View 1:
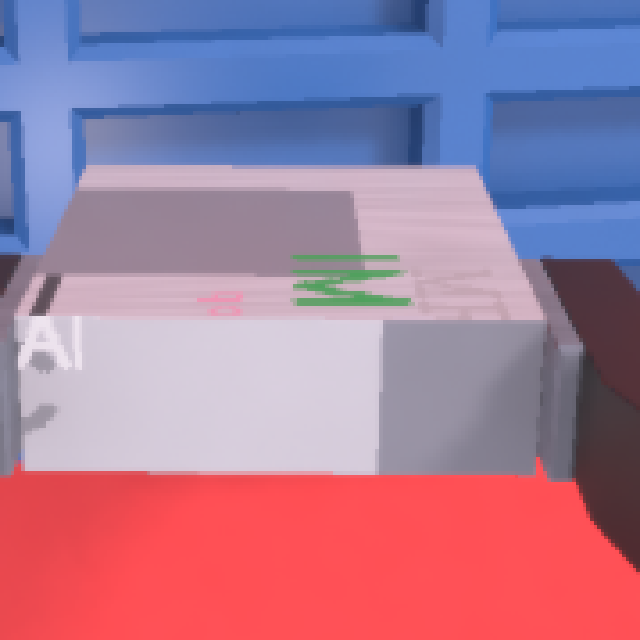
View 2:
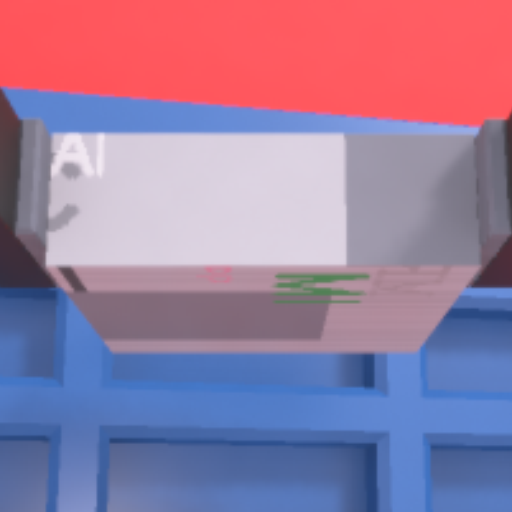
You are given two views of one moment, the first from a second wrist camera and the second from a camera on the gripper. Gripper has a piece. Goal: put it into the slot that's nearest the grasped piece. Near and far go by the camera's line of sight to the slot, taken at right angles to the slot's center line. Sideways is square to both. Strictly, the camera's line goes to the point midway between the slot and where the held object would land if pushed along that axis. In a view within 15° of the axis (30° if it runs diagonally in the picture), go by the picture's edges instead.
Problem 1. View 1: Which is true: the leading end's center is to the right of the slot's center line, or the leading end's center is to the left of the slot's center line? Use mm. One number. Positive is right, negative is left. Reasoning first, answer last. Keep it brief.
Leading end at (280, 226), slot at (259, 171)
Gap along the axis ≈ 24.2 mm
Pushed straight in, it lands at (251, 171)
Its miss has a component of 7.5 px left
Scale that way ≈ 6.85 px/mm
Offset = 7.5 / 6.85 = 1.1 mm
Final answer: -1.1
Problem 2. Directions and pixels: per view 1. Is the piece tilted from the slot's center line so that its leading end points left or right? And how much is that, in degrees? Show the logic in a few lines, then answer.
Leading end at (280, 226)
30 mm back along its center line: (279, 321)
If it were straight, that would be at (329, 317)
The difference has a component of 44.9 px left
At about 9.31 px/mm, that's 44.9 / 9.31 = 4.8 mm
Its tail end leans asin(4.8 / 30) = 9° that way, so its leading end points right
Final answer: Right, 9 degrees
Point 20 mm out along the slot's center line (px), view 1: (284, 215)
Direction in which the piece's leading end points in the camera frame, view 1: [0.02, -0.30, 0.95]
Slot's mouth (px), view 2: (248, 338)
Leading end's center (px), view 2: (264, 304)
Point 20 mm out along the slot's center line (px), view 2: (267, 311)
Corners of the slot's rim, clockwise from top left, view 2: (115, 288), (375, 301), (377, 386), (112, 377)
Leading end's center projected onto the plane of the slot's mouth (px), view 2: (242, 337)
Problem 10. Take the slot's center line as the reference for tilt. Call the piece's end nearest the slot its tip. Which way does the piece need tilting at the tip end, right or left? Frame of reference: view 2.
Left
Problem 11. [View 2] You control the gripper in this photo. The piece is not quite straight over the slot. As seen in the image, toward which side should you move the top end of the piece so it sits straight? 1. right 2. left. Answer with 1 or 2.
1
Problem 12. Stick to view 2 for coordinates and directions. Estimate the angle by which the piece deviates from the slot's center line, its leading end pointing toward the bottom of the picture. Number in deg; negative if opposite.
0
